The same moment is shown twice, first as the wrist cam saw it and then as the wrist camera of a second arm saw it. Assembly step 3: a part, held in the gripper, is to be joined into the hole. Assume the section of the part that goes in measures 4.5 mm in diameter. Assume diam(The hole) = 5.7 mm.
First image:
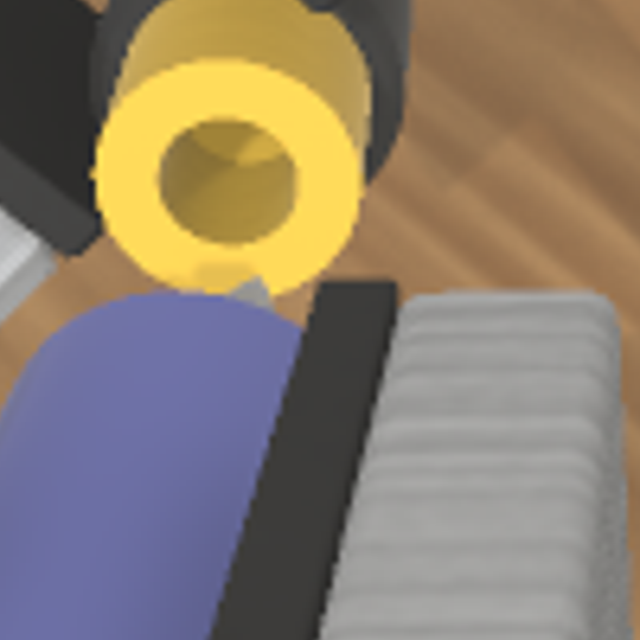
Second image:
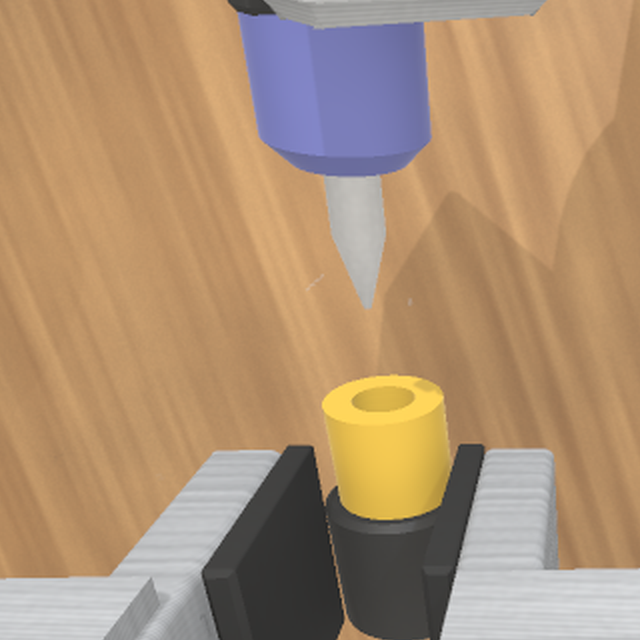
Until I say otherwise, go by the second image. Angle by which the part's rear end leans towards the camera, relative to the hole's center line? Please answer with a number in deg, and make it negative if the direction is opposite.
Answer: +4
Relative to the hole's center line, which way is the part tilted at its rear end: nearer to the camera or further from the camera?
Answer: nearer
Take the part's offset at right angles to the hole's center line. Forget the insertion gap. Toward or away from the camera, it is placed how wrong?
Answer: Too far away from the camera
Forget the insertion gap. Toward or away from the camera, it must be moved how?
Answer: Toward the camera
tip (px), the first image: (256, 284)
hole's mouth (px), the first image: (228, 182)
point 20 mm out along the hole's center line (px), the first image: (181, 406)
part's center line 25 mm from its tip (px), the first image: (139, 617)
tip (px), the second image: (367, 307)
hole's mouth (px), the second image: (383, 398)
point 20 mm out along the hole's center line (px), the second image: (349, 173)
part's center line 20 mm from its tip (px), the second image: (338, 61)
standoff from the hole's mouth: 8 mm
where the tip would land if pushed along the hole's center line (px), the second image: (380, 390)
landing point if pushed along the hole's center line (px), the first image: (271, 201)
